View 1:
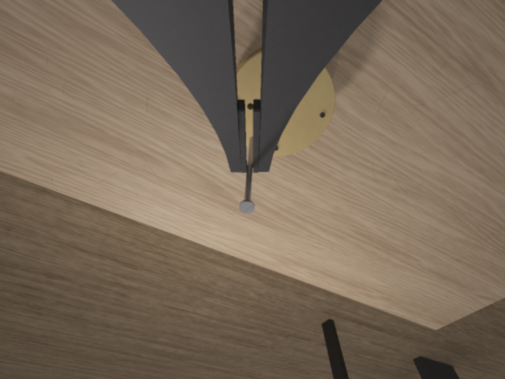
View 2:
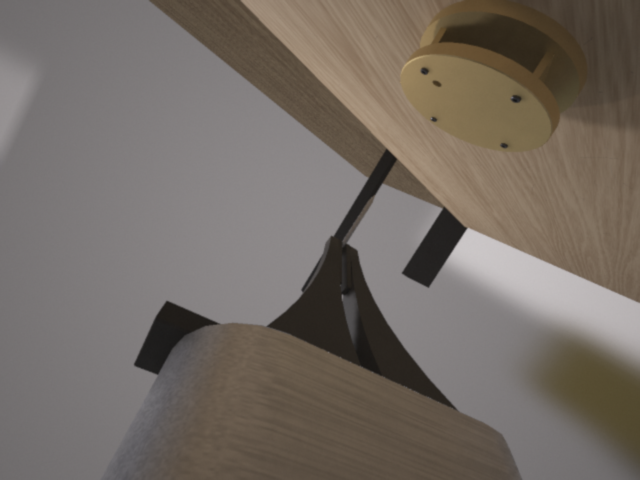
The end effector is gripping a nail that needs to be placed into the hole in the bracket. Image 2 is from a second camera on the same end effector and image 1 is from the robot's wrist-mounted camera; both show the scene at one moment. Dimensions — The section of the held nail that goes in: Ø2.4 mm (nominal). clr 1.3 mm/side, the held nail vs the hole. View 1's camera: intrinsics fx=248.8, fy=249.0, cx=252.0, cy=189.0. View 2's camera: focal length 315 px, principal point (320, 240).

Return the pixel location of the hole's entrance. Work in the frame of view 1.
(250, 106)

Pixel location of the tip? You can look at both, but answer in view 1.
(252, 136)

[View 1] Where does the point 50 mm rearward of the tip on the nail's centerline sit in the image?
(247, 194)

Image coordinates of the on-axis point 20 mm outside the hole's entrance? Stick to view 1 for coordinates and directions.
(250, 116)

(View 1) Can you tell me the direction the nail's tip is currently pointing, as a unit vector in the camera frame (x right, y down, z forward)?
[0.03, -0.58, 0.81]

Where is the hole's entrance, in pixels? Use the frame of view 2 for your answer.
(437, 83)

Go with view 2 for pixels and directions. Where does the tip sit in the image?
(374, 195)

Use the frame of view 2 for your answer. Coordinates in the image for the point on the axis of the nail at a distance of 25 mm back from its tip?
(347, 237)

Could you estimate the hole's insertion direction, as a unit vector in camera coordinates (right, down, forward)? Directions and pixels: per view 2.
[0.51, -0.85, -0.10]

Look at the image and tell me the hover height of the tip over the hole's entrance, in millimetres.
62 mm

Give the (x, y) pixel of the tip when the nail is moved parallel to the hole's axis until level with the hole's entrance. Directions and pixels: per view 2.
(443, 82)

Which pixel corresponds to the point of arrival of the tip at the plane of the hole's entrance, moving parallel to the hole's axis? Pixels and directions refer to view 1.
(252, 100)

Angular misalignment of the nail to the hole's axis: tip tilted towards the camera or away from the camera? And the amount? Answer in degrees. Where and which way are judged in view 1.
away, 0.6°

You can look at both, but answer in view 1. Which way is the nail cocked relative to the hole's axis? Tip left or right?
right

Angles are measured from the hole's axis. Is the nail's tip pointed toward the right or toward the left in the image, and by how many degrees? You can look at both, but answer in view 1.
Toward the right, 1.7°

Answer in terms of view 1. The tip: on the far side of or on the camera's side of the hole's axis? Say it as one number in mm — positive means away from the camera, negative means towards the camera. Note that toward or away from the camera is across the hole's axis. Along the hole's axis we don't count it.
-4

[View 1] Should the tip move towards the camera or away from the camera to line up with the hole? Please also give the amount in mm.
away, 4 mm

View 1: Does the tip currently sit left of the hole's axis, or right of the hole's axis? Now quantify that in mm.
right, 1 mm

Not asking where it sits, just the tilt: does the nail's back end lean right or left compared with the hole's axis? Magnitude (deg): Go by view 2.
left, 1.4°

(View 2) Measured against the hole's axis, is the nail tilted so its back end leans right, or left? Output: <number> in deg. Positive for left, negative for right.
1.4
